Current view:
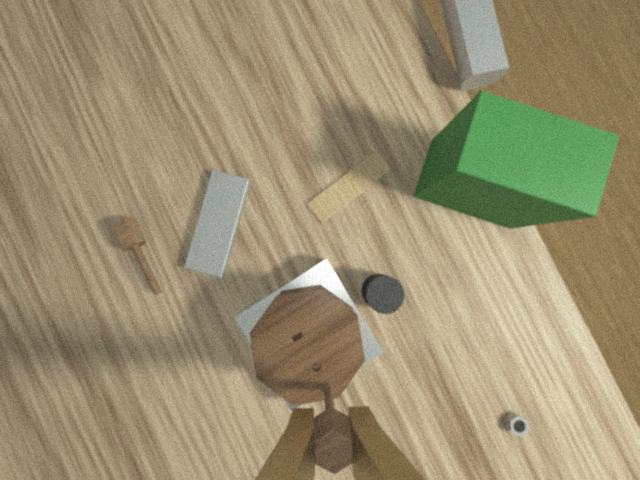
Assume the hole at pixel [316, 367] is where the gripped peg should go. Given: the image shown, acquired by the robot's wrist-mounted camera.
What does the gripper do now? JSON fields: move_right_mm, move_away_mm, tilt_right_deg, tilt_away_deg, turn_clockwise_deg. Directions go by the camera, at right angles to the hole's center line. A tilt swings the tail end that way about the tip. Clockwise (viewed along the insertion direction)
{"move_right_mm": -6.9, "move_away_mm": -11.6, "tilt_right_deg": -1, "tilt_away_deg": -2, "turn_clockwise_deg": 0}
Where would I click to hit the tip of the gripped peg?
(328, 387)
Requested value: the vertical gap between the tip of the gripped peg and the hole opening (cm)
0.16 cm
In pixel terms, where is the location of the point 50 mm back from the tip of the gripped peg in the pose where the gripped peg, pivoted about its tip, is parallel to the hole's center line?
(331, 434)
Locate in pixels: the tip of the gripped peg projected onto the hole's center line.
(316, 368)
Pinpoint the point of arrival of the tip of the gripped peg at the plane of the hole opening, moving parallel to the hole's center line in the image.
(328, 386)
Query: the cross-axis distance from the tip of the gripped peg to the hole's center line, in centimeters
1.35 cm
